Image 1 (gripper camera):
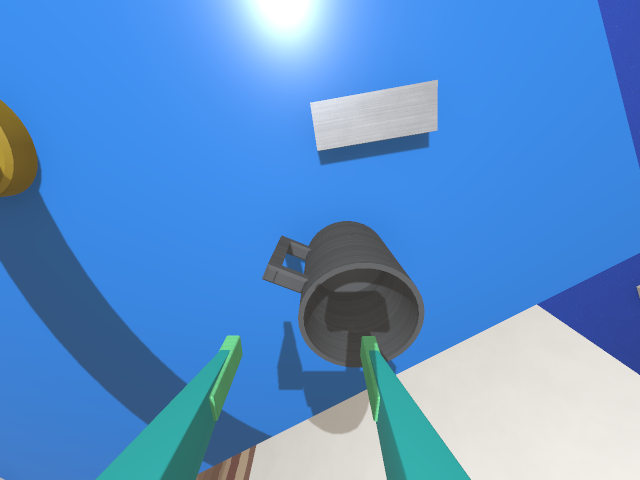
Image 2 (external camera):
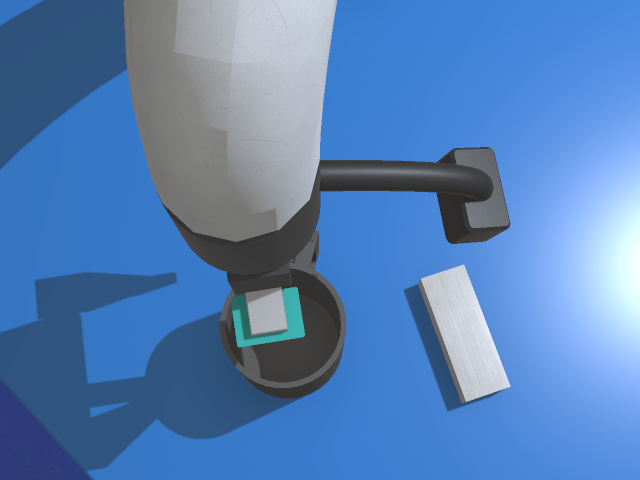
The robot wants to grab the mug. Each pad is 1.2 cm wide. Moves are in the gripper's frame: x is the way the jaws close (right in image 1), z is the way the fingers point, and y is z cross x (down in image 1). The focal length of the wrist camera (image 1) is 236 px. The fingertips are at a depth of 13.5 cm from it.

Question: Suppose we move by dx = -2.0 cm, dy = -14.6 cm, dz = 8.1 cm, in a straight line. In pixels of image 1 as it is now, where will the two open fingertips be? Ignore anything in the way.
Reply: [226, 88] and [325, 89]

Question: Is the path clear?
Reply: No.

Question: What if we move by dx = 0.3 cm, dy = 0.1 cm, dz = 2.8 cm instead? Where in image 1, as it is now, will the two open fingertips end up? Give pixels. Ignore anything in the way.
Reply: [259, 316] and [358, 316]

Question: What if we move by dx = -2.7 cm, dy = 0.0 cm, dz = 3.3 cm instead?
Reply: [217, 309] and [314, 310]

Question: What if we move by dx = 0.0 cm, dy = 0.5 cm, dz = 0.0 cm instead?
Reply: [242, 352] and [360, 352]

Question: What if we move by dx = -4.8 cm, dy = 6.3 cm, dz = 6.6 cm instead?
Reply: [218, 345] and [292, 345]

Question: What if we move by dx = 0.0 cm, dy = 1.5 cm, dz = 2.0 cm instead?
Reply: [253, 340] and [354, 340]

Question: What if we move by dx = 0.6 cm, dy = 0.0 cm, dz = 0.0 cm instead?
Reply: [252, 345] and [371, 345]

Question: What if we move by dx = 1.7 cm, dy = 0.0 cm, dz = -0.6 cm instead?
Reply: [269, 354] and [393, 354]

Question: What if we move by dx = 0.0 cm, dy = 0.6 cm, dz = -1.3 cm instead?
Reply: [235, 372] and [363, 373]
